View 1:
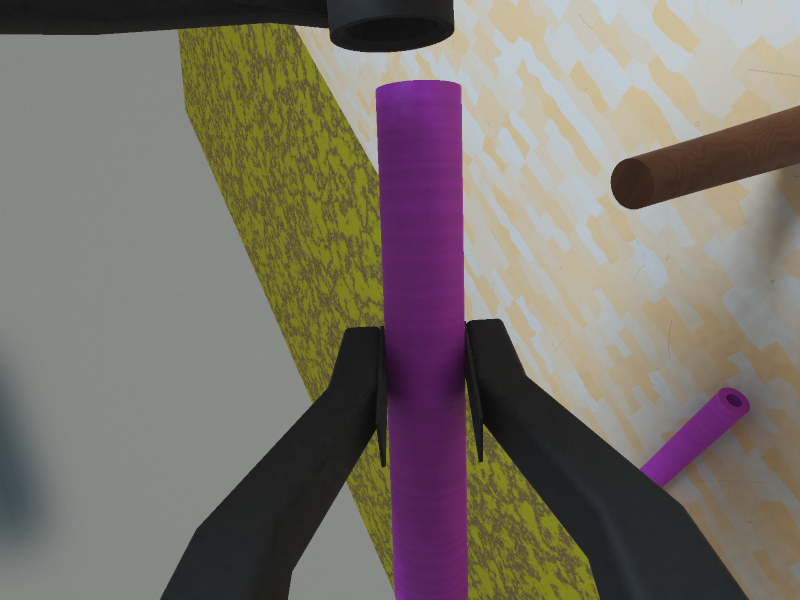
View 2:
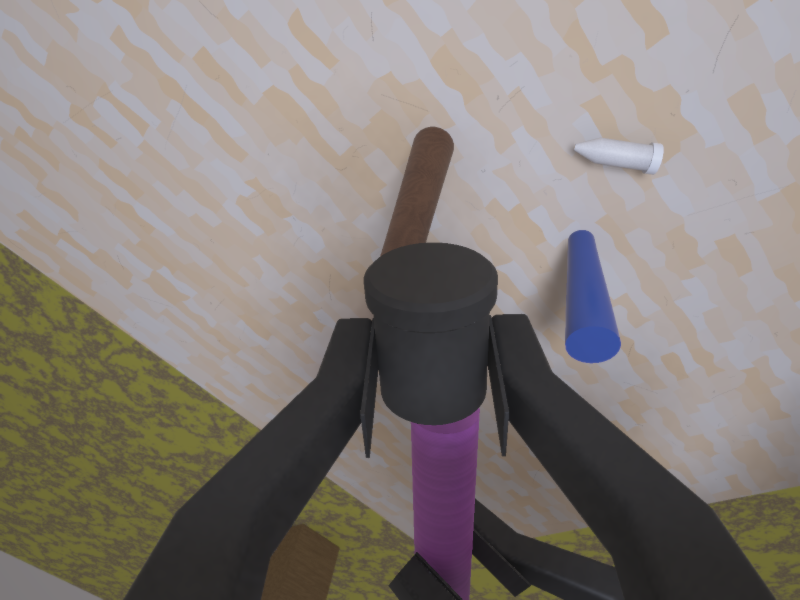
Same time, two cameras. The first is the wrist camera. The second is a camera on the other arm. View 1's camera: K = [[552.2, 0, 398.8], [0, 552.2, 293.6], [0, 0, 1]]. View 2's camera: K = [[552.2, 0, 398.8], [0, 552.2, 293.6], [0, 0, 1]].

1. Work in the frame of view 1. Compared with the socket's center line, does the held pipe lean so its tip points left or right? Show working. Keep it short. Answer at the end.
Tip at (418,89)
50 mm back along its center line: (424,310)
If it were straight, that would be at (431,310)
The difference has a component of 7.8 px left
At about 4.23 px/mm, that's 7.8 / 4.23 = 1.8 mm
Its tail end leans asin(1.8 / 50) = 2° that way, so its tip points right
=> Right
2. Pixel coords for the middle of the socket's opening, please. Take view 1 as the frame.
(392,35)
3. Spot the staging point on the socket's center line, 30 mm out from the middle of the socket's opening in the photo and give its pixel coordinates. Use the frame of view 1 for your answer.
(401,175)
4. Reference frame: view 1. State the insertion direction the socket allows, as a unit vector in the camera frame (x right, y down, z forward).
[-0.07, -0.98, -0.16]
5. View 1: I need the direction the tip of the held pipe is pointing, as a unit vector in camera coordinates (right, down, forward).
[-0.03, -0.99, -0.16]
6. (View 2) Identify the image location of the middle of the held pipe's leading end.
(444,408)
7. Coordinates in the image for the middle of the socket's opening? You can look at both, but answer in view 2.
(433,386)
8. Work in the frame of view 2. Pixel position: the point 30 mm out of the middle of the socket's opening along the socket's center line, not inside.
(435,466)
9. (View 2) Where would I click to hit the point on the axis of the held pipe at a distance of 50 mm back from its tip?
(443,527)
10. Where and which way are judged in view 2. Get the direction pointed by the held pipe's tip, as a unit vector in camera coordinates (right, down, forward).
[-0.03, -0.86, -0.50]
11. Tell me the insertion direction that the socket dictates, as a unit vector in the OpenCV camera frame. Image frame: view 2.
[-0.05, -0.85, -0.53]
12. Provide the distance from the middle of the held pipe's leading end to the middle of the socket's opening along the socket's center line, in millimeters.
11.6 mm
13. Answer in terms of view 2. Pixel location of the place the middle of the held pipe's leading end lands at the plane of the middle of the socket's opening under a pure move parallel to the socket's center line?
(444,376)
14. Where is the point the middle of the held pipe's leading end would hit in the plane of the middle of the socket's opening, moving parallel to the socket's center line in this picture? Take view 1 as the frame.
(414,33)
